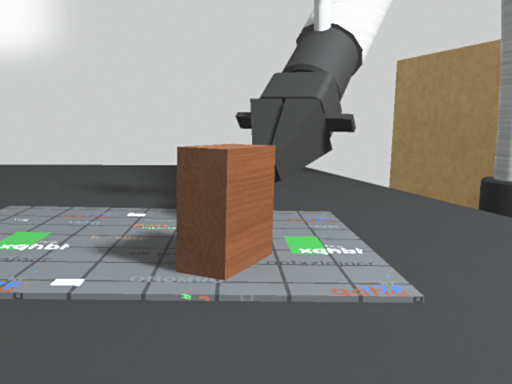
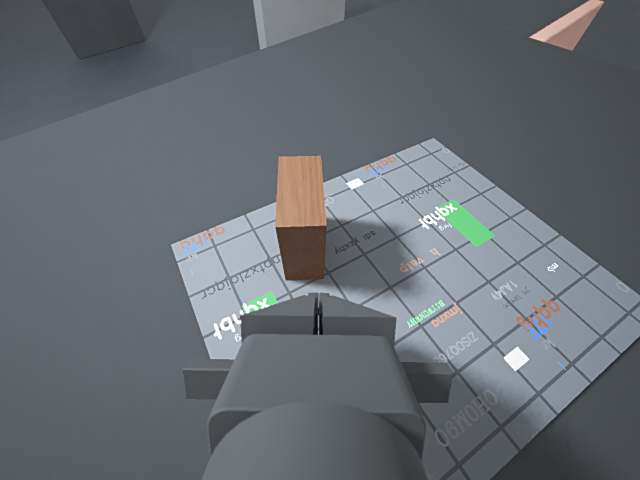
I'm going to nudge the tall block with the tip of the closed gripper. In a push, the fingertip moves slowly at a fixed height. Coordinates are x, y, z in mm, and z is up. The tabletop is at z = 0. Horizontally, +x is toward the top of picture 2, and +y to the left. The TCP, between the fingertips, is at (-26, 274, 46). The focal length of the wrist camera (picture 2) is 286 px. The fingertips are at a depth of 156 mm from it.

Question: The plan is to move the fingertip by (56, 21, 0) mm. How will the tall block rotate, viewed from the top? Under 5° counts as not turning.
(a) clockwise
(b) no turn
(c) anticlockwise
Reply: a
